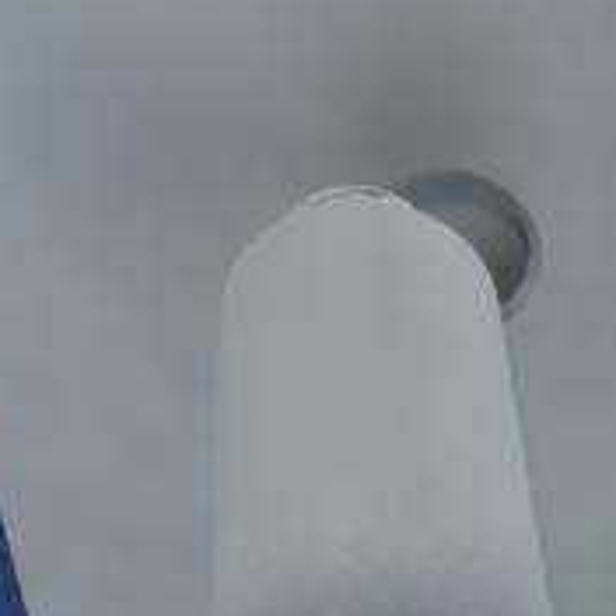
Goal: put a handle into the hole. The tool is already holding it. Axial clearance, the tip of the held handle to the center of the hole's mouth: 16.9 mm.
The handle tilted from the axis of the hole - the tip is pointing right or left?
Left
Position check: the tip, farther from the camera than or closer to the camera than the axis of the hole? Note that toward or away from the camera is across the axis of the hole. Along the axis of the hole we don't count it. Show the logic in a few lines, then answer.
Tip at [352, 250], hole at [447, 254]
Gap along the axis ≈ 16.9 mm
Pushed straight in, it lands at [367, 196]
Its miss has a component of 41.2 px closer to the camera
Scale that way ≈ 8.88 px/mm
Offset = 41.2 / 8.88 = 4.6 mm
Answer: Closer
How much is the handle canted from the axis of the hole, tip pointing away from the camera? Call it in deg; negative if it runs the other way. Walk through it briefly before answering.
Tip at [352, 250]
50 mm back along its center line: [377, 598]
If it were straight, that would be at [289, 478]
The difference has a component of 104.7 px farther from the camera
At about 11.73 px/mm, that's 104.7 / 11.73 = 8.9 mm
Its tail end leans asin(8.9 / 50) = 10° that way, so its tip points closer to the camera
Answer: -10
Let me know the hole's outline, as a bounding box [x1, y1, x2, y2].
[367, 180, 529, 328]
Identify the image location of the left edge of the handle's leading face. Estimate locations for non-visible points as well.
[278, 240]
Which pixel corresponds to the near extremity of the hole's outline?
[463, 182]
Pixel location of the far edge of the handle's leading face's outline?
[338, 310]
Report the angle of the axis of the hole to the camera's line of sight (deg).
20
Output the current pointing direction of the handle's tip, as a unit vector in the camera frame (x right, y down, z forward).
[0.16, -0.47, 0.87]
